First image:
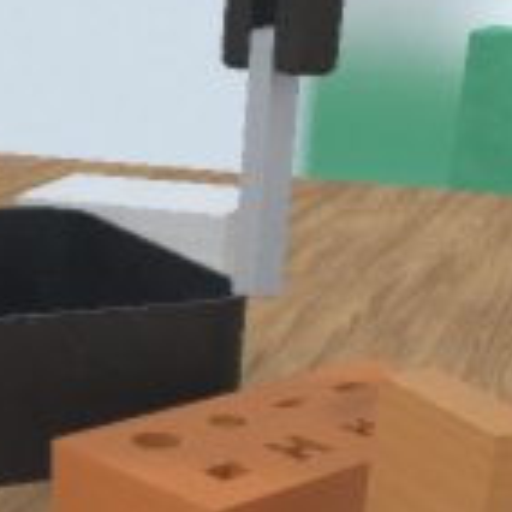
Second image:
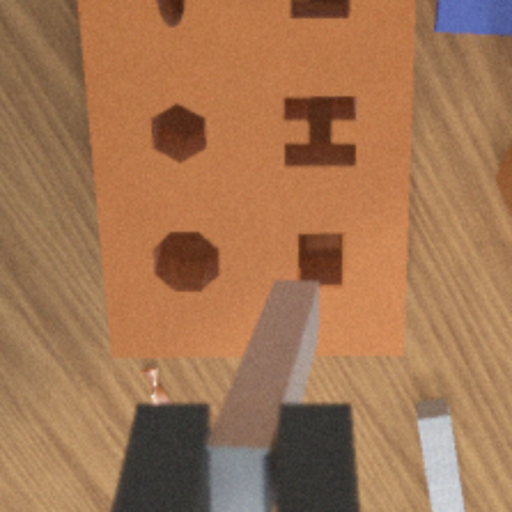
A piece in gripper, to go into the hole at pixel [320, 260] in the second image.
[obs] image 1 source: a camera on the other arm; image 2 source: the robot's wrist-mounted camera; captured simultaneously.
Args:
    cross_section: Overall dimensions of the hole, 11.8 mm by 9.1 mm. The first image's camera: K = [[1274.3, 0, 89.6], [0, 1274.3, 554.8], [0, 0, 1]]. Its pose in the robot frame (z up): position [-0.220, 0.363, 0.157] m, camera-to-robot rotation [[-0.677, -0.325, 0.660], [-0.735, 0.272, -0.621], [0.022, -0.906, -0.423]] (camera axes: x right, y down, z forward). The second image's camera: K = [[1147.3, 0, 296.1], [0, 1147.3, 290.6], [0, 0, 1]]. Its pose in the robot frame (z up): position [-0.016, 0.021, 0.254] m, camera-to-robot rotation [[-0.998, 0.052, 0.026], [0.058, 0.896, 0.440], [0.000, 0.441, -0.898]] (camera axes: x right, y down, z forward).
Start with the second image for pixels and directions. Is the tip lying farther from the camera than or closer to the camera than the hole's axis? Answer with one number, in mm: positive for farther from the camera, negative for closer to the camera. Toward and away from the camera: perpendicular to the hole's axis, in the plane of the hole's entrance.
-11.2

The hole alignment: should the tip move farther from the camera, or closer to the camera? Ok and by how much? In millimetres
Farther, 11.2 mm

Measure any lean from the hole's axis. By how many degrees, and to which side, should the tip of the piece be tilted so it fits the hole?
6° to the left

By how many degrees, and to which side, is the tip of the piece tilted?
6° to the right

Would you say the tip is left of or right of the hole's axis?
Left

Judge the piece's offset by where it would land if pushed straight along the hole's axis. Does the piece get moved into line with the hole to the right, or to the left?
right

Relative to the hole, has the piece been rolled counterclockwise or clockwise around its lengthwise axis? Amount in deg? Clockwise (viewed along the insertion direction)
Clockwise, 1°

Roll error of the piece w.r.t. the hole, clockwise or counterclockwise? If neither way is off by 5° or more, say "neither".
neither

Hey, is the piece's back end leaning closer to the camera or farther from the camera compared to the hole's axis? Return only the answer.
Closer

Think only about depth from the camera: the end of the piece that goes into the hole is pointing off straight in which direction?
Away from the camera

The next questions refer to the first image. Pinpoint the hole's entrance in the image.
[227, 469]

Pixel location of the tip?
[256, 296]

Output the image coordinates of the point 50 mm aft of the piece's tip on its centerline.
[272, 90]

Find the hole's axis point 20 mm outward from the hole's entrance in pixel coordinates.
[233, 397]

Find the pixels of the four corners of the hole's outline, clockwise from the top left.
[199, 469], [231, 460], [255, 470], [224, 479]

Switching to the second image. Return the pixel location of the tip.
[297, 308]

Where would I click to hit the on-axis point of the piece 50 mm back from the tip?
[254, 437]

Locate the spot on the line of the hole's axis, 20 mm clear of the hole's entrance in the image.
[322, 303]

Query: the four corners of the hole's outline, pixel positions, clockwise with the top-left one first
[298, 234], [342, 234], [341, 285], [299, 286]

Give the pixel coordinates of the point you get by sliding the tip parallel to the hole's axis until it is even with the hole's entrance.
[296, 211]

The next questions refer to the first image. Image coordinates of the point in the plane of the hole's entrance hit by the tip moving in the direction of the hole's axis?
[244, 455]

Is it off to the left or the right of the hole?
right

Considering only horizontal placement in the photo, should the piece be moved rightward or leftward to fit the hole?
It should be moved leftward.

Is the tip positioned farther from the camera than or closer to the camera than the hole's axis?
Farther
